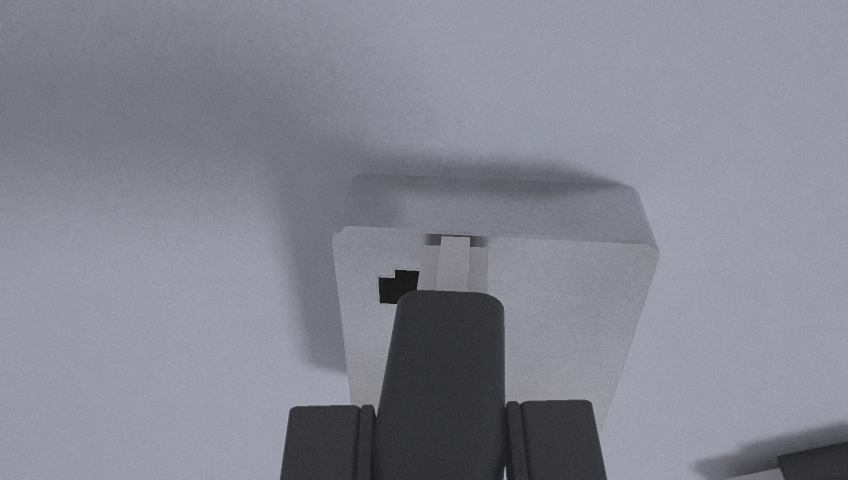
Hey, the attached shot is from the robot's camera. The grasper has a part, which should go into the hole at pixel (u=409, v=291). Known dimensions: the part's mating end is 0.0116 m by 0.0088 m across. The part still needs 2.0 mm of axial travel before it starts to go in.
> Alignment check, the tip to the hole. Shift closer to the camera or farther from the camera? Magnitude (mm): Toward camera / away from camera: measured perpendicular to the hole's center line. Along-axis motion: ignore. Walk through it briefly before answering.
Tip at [455, 259], hole at [409, 291]
Gap along the axis ≈ 2.0 mm
Pushed straight in, it lands at [456, 252]
Its miss has a component of 44.1 px closer to the camera
Scale that way ≈ 3.89 px/mm
Offset = 44.1 / 3.89 = 11.3 mm
Answer: 11.3 mm farther
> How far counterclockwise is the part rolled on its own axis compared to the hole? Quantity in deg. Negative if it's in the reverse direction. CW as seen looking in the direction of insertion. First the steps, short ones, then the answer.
Across its tip, its midline runs from [424, 258] to [487, 260]
Matched to the hole, that would run from [424, 257] to [487, 261]
So it's rolled about 2° counterclockwise
Answer: 2
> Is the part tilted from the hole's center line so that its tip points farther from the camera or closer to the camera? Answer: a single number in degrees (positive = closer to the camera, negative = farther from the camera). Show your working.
Tip at [455, 259]
30 mm back along its center line: [444, 396]
If it were straight, that would be at [448, 394]
The difference has a component of 2.3 px farther from the camera
At about 4.29 px/mm, that's 2.3 / 4.29 = 0.5 mm
Its tail end leans asin(0.5 / 30) = 1° that way, so its tip points closer to the camera
Answer: 1
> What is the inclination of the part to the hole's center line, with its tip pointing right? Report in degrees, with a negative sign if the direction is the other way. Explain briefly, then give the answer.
Tip at [455, 259]
30 mm back along its center line: [444, 396]
If it were straight, that would be at [448, 394]
The difference has a component of 4.1 px left
At about 6.93 px/mm, that's 4.1 / 6.93 = 0.6 mm
Its tail end leans asin(0.6 / 30) = 1° that way, so its tip points right
Answer: 1
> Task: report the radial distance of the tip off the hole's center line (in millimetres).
14.0
